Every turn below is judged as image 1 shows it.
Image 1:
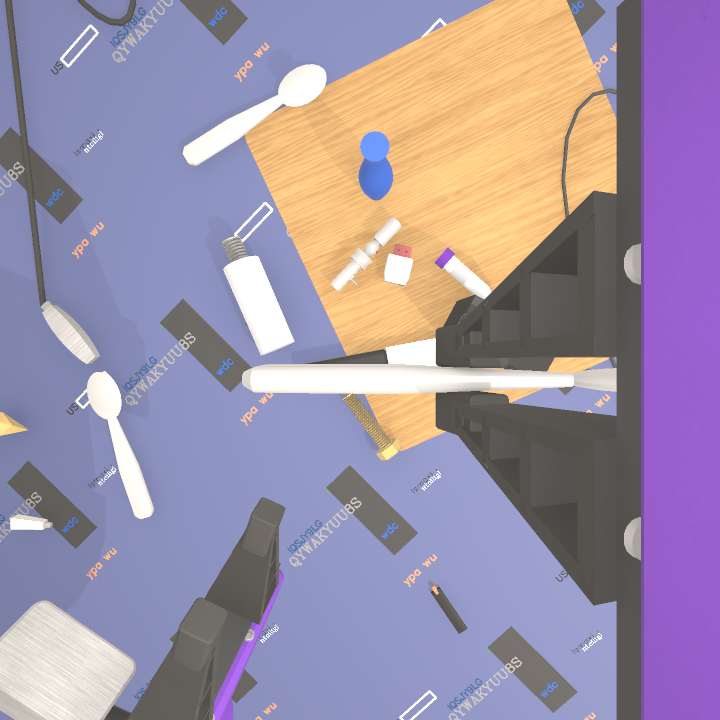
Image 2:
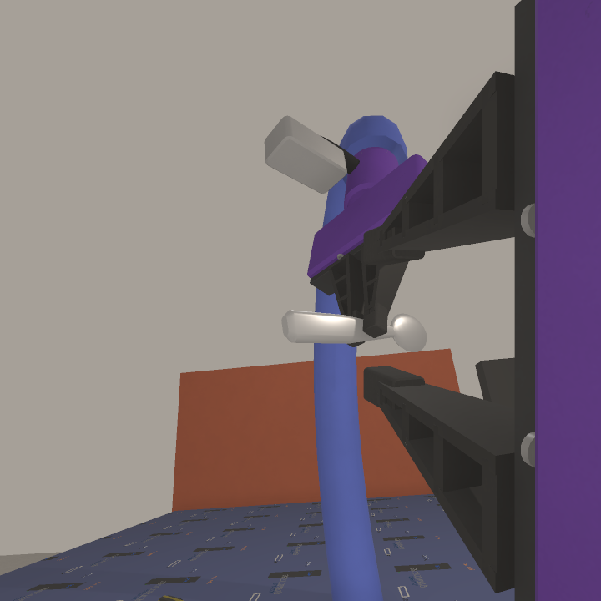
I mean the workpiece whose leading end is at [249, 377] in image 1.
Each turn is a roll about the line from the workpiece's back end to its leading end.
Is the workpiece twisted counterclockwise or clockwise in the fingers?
Counterclockwise
